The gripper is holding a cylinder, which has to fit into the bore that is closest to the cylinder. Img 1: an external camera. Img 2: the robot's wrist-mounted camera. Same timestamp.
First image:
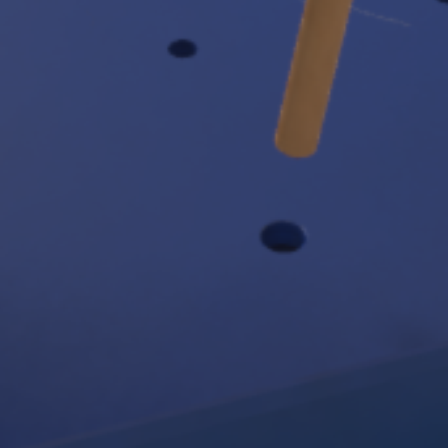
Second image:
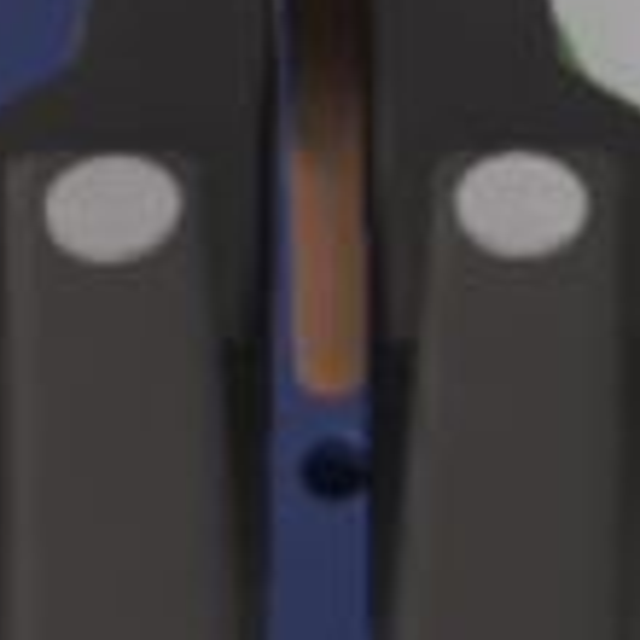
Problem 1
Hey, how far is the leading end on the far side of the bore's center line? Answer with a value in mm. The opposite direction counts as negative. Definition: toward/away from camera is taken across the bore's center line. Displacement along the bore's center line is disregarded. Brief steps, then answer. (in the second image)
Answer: The second image: leading end at (331, 372), bore at (336, 467)
The first image: leading end at (294, 147), bore at (283, 236)
Let g be the gap along the axis, d the offset away from the second image's camera, and s the offset to the right in the second image
s ≈ -0.3 mm
In the second image it looks 5.4 mm out along the axis: 0.43 g + 0.9 d = 5.4
In the first image it looks 8.3 mm out along the axis: 0.73 g - 0.69 s = 8.3
Solving: g = 11.1 mm, d = 0.7 mm
Final answer: +0.7
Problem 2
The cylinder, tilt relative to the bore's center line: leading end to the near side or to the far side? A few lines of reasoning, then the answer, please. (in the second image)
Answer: Leading end at (331, 372)
30 mm back along its center line: (324, 16)
If it were straight, that would be at (334, 82)
The difference has a component of 69.9 px to the far side
At about 16.92 px/mm, that's 69.9 / 16.92 = 4.1 mm
Its rear end leans asin(4.1 / 30) = 8° that way, so its leading end points to the near side
Final answer: near side
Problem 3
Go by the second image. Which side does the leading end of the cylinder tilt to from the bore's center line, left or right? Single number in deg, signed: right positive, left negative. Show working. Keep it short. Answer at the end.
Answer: Leading end at (331, 372)
30 mm back along its center line: (324, 16)
If it were straight, that would be at (334, 82)
The difference has a component of 11.5 px left
At about 20.58 px/mm, that's 11.5 / 20.58 = 0.6 mm
Its rear end leans asin(0.6 / 30) = 1° that way, so its leading end points right
Final answer: +1
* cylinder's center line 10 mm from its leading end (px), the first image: (313, 65)
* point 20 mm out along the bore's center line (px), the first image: (291, 76)
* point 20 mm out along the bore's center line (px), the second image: (338, 306)
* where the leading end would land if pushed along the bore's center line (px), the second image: (330, 457)
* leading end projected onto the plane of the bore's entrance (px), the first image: (290, 234)
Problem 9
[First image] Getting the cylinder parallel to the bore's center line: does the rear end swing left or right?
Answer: left
